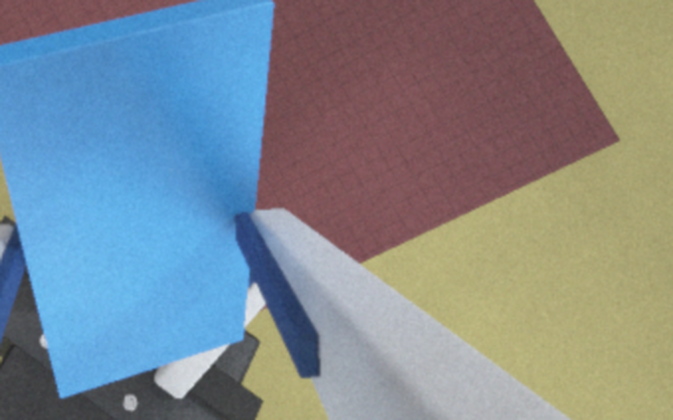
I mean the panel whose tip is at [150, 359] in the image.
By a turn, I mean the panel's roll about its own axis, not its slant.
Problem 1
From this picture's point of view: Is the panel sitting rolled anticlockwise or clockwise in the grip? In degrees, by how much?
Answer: 15° anticlockwise
